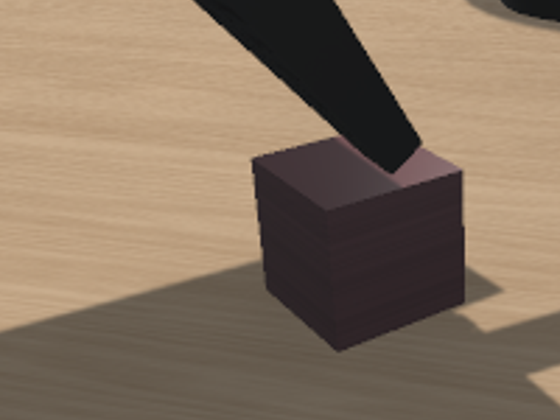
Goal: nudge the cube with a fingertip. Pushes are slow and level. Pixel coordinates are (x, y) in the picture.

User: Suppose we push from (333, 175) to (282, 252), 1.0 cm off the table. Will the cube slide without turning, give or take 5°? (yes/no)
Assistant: no
